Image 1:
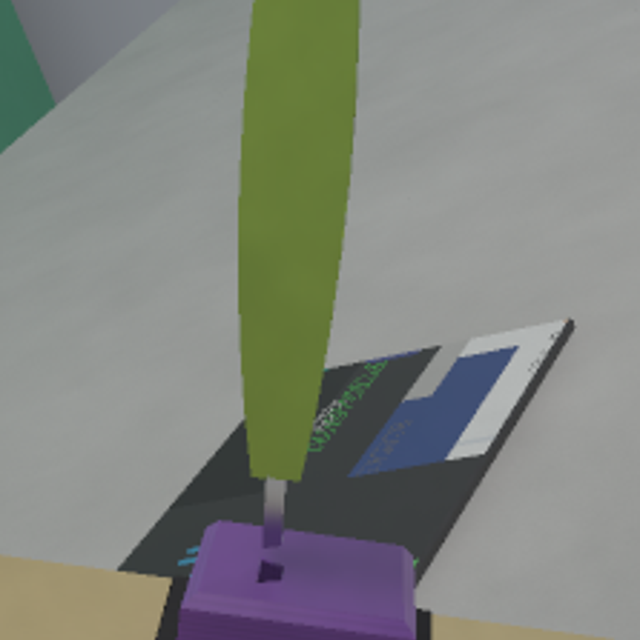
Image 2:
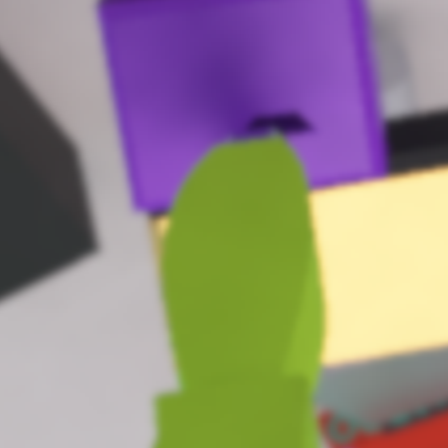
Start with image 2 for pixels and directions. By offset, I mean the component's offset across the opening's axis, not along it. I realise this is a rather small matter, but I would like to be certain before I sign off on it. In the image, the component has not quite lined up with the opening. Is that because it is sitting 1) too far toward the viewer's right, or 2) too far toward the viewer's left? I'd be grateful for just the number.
2
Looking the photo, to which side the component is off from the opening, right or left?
Left
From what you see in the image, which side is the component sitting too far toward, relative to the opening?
The left
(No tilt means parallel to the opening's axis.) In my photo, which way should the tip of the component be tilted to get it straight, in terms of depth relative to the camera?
Away from the camera
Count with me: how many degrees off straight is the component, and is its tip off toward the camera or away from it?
3.1 degrees, toward the camera.
